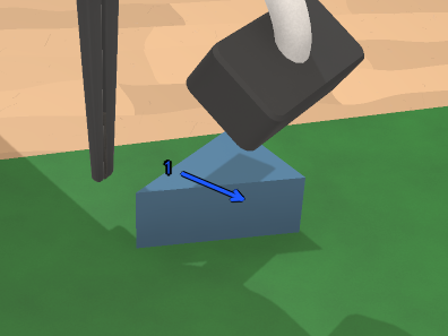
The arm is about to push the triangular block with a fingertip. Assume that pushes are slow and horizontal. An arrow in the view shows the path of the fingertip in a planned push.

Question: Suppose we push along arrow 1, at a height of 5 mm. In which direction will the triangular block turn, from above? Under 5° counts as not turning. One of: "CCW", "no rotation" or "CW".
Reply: CW
